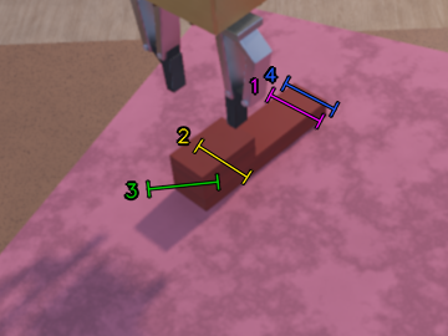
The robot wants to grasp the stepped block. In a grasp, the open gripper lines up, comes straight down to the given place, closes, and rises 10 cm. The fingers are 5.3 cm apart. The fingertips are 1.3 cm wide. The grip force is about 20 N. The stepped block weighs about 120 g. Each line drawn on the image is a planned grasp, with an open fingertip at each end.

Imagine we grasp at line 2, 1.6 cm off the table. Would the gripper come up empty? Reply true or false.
false
